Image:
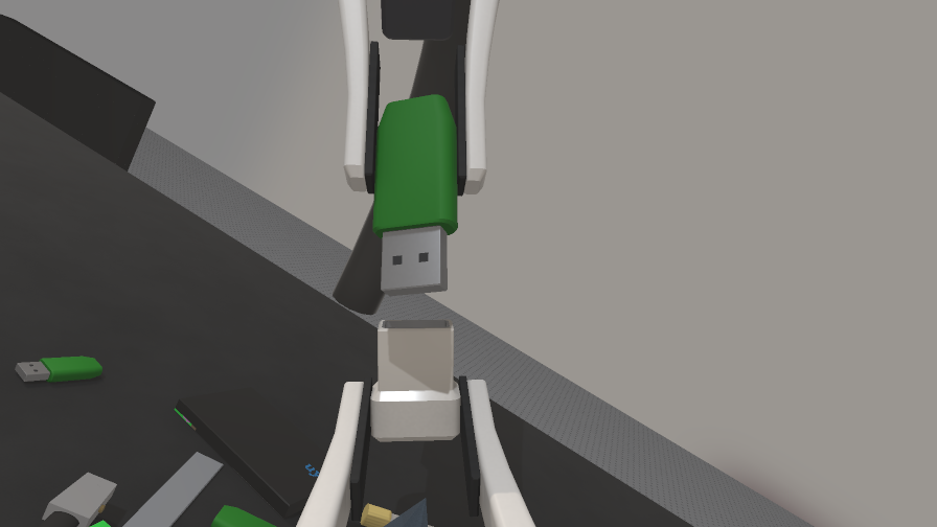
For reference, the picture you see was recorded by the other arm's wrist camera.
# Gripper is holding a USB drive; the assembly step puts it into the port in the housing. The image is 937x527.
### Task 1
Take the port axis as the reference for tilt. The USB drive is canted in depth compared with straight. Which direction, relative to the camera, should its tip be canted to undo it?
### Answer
Away from the camera
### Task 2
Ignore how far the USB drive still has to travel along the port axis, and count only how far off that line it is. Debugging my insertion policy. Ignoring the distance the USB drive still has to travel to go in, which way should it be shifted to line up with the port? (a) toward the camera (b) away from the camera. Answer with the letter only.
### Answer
b
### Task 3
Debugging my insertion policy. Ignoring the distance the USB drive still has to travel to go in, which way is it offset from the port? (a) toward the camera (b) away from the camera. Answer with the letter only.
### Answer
a
